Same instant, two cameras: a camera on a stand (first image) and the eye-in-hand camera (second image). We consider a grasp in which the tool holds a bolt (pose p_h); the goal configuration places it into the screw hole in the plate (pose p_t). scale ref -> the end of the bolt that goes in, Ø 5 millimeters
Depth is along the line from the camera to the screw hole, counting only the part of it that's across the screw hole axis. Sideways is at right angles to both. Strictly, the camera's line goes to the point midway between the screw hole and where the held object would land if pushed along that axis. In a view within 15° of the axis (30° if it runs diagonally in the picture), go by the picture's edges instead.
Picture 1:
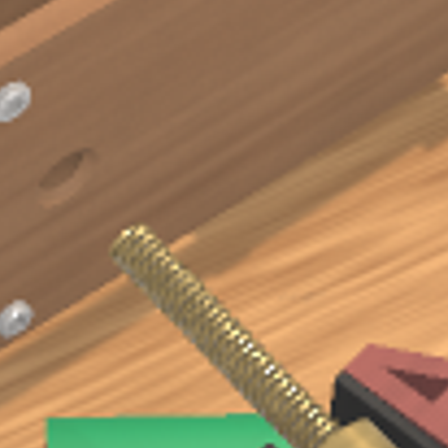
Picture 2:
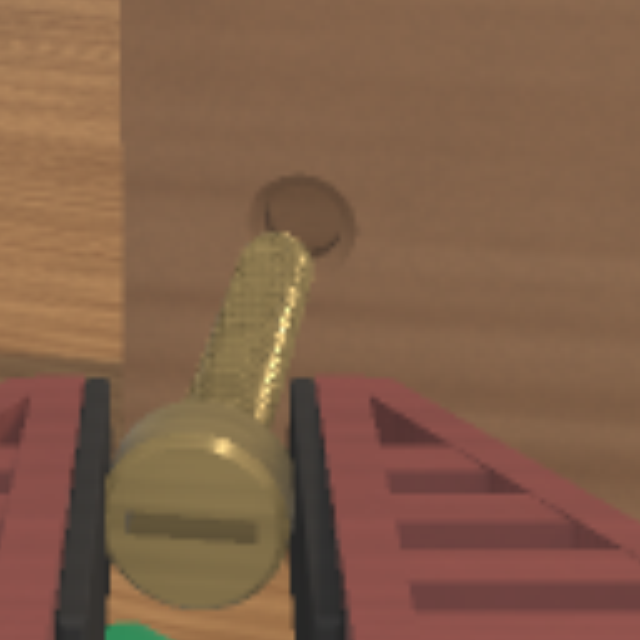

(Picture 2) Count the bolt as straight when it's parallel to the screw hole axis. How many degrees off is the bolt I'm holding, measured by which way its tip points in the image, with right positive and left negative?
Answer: -1.8°
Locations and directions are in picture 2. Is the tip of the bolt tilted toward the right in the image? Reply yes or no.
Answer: no
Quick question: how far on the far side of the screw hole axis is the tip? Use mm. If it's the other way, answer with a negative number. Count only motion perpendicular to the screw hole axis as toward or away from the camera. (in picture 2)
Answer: -0.9
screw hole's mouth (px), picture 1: (67, 177)
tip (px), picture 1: (127, 240)
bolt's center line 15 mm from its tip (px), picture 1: (225, 342)
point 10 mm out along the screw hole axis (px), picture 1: (127, 244)
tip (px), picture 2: (276, 266)
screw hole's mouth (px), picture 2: (301, 228)
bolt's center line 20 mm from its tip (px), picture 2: (234, 396)
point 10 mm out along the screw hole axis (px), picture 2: (279, 280)
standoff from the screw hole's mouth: 10.2 mm
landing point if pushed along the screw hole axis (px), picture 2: (298, 214)
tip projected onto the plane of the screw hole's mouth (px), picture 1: (65, 172)
